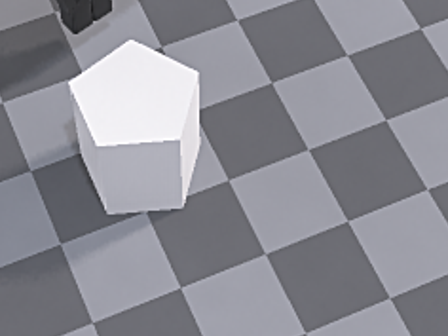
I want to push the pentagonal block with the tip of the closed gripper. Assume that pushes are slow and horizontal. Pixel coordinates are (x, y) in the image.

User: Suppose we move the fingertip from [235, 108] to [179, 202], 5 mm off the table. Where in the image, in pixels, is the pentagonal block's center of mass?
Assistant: [138, 132]

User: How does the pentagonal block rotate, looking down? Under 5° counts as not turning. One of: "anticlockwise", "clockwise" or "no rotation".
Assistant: clockwise
